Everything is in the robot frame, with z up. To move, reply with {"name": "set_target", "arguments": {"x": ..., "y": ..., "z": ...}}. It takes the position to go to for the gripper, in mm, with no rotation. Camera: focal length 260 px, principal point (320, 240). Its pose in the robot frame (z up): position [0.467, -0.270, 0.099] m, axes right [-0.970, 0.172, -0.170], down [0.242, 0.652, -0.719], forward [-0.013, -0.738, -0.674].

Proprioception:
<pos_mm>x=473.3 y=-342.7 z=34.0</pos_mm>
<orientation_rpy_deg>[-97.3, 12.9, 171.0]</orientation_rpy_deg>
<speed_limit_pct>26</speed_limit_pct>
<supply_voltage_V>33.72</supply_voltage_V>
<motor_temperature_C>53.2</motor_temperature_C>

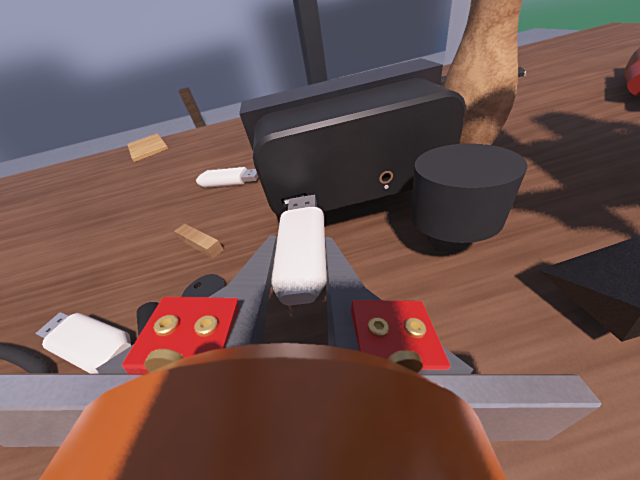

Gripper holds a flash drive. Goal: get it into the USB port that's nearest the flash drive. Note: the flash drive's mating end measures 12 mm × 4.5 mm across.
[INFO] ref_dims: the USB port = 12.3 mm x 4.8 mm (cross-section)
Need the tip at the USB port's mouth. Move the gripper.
{"name": "set_target", "arguments": {"x": 477.2, "y": -348.5, "z": 31.7}}
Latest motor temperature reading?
53.2 C
